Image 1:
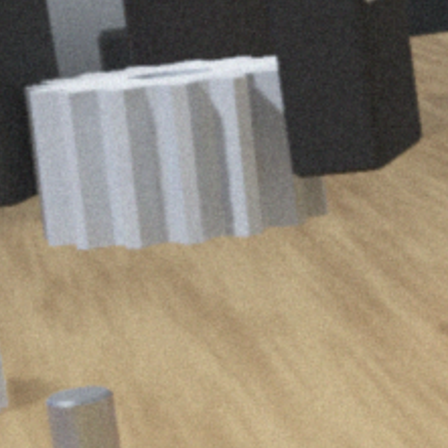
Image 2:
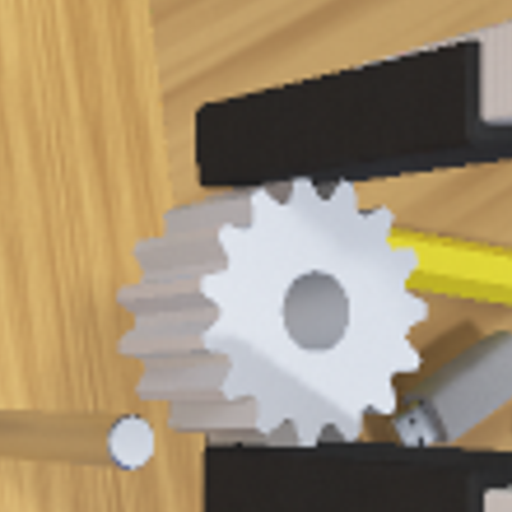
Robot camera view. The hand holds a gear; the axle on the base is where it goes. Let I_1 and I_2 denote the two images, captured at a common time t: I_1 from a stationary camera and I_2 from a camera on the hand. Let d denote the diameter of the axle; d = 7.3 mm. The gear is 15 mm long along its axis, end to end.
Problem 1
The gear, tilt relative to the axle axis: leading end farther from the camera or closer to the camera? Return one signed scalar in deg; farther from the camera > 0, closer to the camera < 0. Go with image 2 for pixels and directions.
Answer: 1

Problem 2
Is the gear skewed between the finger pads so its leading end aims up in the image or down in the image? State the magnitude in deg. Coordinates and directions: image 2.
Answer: Down, 2°

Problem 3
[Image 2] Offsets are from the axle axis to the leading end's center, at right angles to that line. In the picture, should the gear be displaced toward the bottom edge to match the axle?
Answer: Yes

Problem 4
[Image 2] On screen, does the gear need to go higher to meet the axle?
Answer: No
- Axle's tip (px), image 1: (78, 393)
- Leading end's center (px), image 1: (187, 223)
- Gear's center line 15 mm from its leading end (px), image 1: (170, 76)
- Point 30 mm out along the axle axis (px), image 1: (36, 112)
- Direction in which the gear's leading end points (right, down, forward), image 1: [0.10, 0.96, 0.25]
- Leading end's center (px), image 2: (224, 319)
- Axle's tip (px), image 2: (132, 442)
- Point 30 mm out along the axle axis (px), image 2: (299, 453)
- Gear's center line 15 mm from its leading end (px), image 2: (314, 311)
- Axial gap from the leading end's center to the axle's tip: 17.4 mm
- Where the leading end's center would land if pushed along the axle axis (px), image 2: (133, 325)
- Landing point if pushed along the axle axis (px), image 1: (209, 388)

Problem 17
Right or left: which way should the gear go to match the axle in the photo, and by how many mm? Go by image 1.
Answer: Left, 13.7 mm
